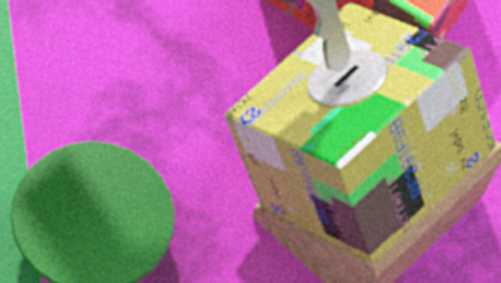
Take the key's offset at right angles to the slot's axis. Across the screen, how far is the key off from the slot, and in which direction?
0.8 mm to the left
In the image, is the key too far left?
Yes
